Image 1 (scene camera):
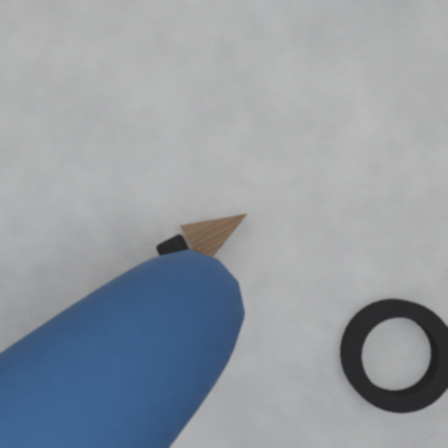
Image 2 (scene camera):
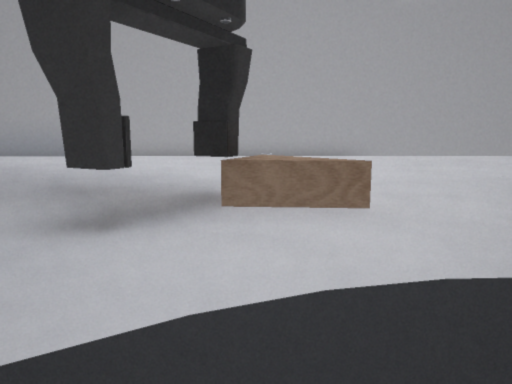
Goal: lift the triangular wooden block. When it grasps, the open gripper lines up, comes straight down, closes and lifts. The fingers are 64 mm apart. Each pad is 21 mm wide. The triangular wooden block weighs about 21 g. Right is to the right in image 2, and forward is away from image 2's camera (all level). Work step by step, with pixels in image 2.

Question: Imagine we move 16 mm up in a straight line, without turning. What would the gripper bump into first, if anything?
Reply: Path of the gripper's tip: (168, 160) to (167, 123)
Height above the table: 22 mm to 39 mm
Nothing is in the way.
Answer: Nothing
